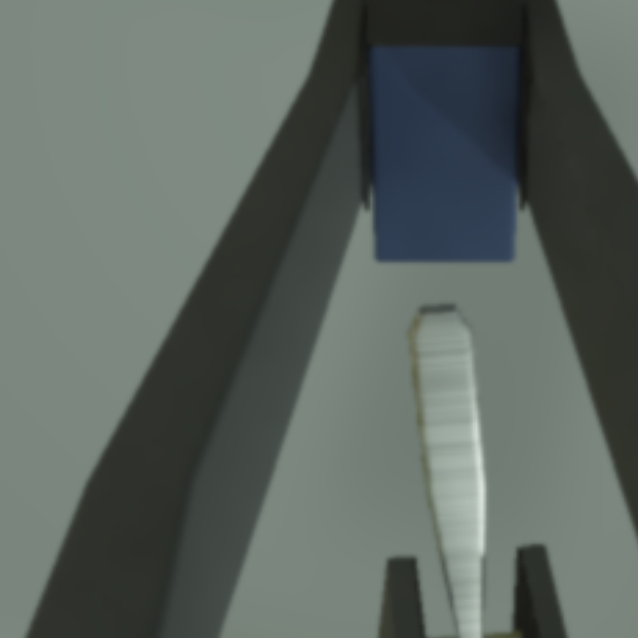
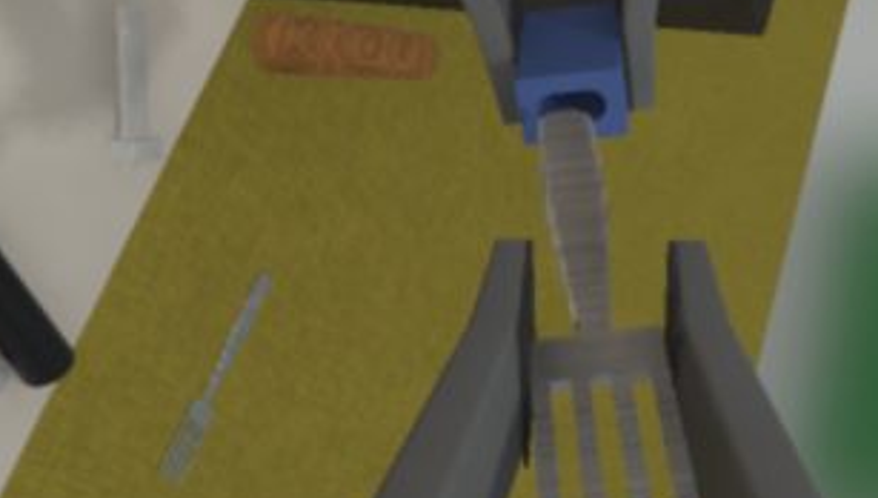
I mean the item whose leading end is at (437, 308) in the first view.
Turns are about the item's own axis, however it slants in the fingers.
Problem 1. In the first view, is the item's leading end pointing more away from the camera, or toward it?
toward
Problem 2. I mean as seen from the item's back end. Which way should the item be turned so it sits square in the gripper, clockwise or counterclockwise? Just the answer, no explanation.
clockwise
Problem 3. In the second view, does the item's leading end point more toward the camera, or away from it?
away
